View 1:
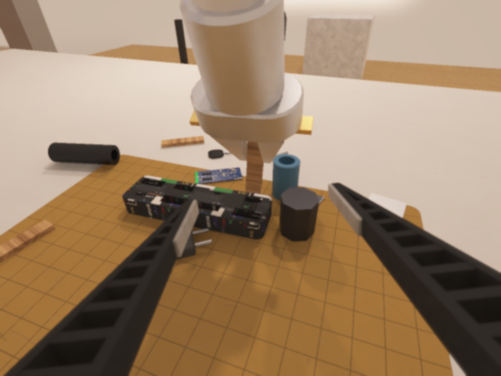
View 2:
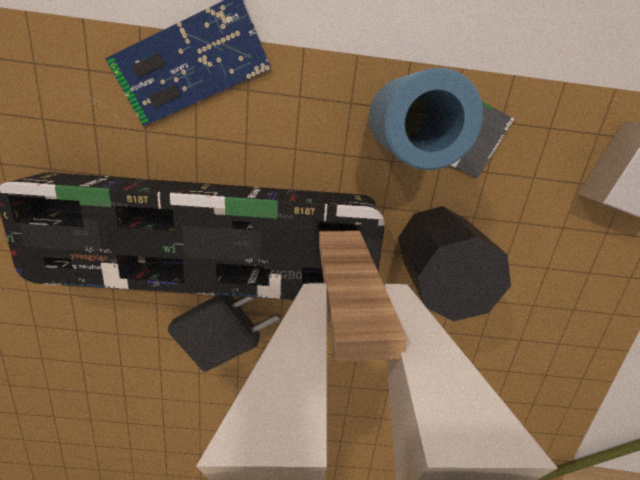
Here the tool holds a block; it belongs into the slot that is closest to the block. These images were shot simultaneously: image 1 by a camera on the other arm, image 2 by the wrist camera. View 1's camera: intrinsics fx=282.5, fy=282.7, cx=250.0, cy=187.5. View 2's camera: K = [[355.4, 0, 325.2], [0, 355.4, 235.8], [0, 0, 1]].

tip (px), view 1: (253, 191)
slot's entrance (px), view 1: (253, 199)
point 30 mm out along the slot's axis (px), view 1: (252, 178)
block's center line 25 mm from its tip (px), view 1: (254, 173)
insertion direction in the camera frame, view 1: [0.02, 0.81, 0.59]
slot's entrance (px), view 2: (338, 231)
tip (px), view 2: (339, 238)
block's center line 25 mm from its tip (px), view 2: (346, 262)
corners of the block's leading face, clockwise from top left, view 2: (319, 231), (359, 230), (358, 244), (319, 245)
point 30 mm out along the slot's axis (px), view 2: (340, 258)
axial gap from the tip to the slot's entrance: 1.1 cm
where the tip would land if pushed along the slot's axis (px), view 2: (338, 229)
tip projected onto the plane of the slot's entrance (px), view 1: (253, 199)

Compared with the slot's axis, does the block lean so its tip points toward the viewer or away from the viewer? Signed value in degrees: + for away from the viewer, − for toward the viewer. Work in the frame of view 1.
1

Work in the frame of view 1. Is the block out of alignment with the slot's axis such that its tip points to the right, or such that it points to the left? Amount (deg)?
4 deg left

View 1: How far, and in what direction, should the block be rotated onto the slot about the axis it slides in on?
4 degrees clockwise

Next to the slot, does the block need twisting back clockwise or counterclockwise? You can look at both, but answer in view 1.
clockwise

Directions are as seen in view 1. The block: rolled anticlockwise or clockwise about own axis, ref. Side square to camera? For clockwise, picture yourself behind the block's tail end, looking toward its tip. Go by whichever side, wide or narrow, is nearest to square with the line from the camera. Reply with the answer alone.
clockwise

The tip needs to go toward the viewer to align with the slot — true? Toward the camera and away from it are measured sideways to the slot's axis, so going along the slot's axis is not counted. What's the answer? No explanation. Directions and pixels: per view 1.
yes
